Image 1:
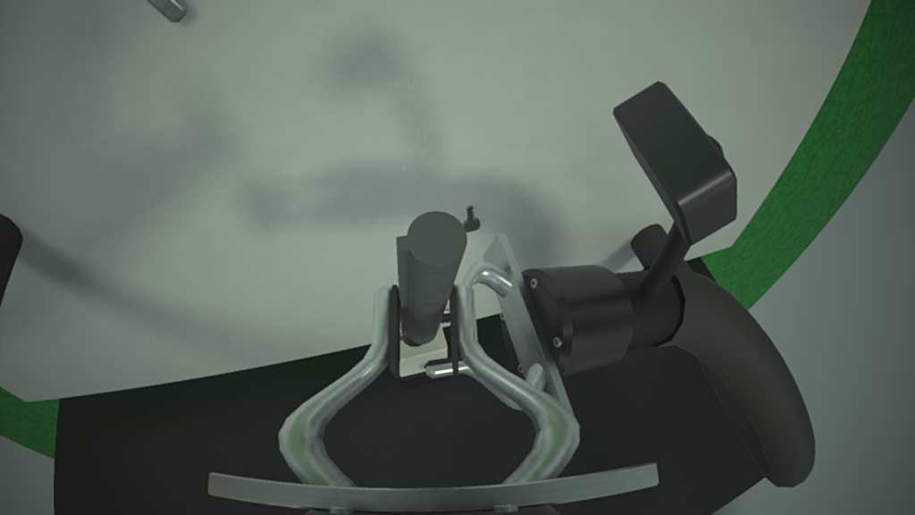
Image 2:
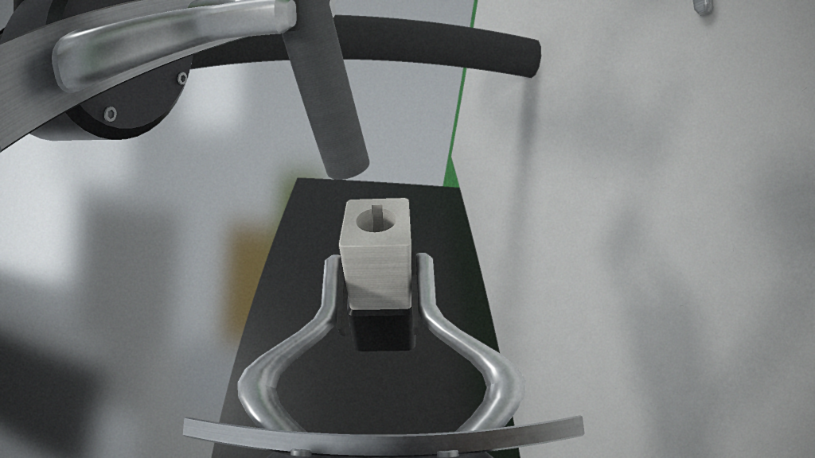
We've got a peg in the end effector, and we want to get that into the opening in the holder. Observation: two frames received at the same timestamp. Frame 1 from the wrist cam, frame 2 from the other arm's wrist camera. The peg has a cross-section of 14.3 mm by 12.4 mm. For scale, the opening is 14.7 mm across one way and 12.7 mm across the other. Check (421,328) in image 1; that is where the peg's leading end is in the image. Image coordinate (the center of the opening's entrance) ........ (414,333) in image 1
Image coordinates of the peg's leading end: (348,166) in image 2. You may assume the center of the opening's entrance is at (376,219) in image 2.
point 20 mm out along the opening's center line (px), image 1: (411,316)
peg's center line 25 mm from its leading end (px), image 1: (424,312)
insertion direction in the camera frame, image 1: [-0.02, 0.50, 0.86]
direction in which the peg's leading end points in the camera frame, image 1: [-0.12, 0.38, 0.92]
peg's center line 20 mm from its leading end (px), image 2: (328,101)
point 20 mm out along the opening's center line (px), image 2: (371,162)
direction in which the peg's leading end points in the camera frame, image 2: [0.17, 0.74, 0.65]
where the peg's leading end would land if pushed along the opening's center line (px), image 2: (355,226)
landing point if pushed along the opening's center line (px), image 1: (424,345)
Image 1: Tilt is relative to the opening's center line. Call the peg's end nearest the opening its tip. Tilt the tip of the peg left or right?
Right
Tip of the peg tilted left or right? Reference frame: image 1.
Left
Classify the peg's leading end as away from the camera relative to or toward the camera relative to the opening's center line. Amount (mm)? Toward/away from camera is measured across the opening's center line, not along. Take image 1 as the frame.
6.3 mm toward
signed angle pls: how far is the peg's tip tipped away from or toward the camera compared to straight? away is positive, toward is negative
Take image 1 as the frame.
+8.8°
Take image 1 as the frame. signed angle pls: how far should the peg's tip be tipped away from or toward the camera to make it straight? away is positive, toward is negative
-8.8°
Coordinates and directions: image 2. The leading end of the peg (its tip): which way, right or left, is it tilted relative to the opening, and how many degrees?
Right, 9.3°
